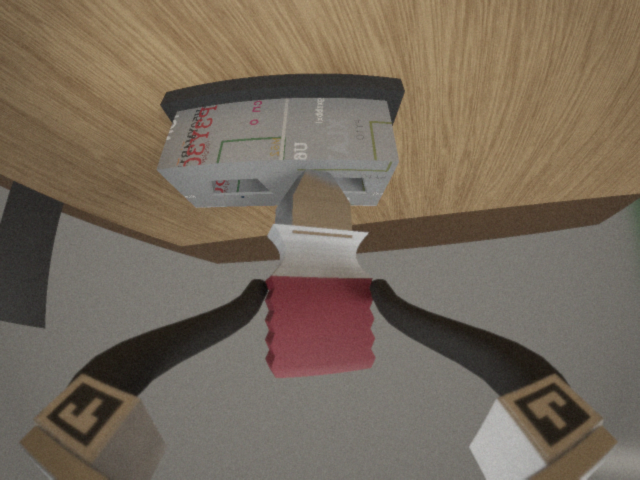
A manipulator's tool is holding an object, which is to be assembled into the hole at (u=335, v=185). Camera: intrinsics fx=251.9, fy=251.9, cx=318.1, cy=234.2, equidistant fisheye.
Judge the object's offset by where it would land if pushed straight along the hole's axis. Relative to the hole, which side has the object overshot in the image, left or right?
Left
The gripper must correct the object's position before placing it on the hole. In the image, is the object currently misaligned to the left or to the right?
To the left
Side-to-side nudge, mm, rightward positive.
10 mm
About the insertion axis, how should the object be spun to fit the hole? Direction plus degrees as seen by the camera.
CCW 19°
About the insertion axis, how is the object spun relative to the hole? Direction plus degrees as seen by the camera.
CW 19°
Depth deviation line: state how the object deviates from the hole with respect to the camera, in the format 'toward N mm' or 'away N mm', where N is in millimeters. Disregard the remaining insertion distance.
toward 18 mm
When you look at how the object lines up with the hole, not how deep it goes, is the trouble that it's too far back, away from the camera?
No
